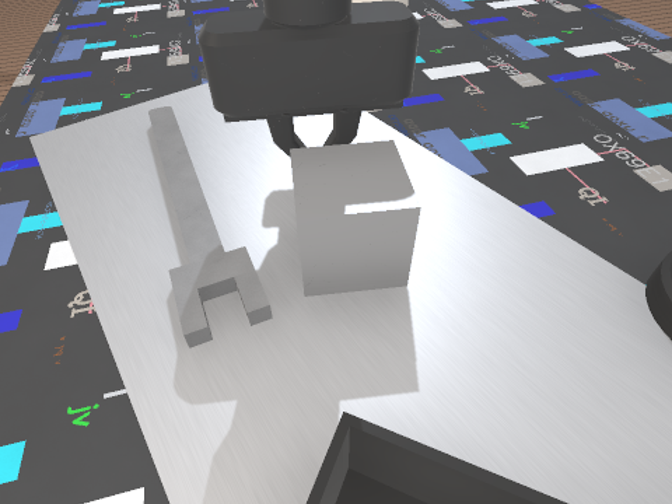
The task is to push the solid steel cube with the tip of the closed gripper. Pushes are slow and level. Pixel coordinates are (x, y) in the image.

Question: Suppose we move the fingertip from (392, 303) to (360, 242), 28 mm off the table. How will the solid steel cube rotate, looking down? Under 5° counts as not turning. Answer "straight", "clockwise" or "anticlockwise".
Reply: straight
